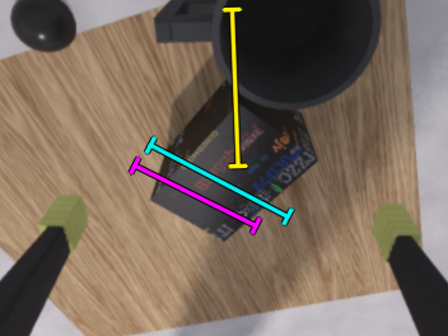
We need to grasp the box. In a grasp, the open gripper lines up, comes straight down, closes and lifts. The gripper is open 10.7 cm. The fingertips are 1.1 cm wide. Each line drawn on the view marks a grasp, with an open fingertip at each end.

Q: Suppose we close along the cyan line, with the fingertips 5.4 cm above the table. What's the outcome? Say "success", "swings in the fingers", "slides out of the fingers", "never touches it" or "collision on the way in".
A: success
